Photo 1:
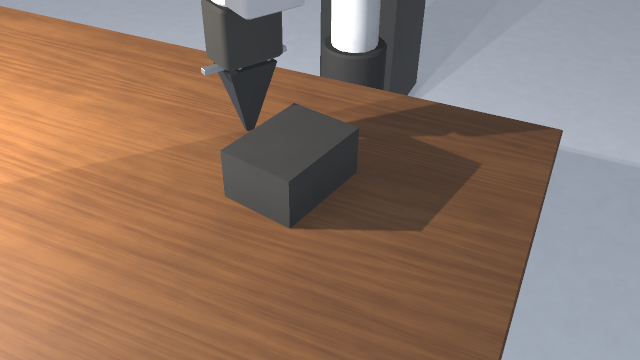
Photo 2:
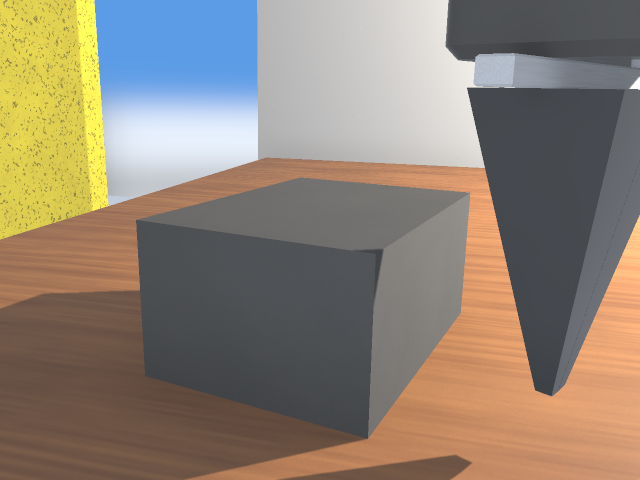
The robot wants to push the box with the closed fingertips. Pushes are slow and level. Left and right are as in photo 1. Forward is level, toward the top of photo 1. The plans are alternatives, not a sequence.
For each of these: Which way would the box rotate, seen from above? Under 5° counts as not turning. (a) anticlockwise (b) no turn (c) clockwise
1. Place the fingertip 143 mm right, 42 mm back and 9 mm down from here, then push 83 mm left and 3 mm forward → a
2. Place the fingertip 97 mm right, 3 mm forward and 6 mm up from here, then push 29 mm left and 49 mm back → b
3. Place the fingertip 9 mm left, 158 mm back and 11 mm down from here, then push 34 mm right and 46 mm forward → b
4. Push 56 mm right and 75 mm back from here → c
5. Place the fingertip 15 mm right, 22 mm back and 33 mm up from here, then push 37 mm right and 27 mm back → c
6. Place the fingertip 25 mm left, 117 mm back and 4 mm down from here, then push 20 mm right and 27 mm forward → c
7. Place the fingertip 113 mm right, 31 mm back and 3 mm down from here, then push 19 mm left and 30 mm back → c
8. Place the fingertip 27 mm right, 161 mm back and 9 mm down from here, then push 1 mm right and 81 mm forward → c
